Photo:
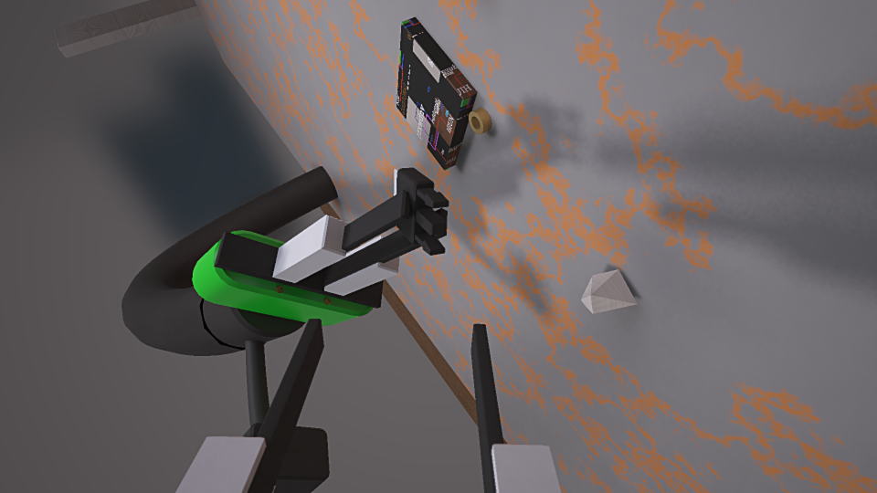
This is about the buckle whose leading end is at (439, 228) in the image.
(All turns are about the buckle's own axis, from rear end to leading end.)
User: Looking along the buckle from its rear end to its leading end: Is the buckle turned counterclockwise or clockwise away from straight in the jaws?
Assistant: Clockwise
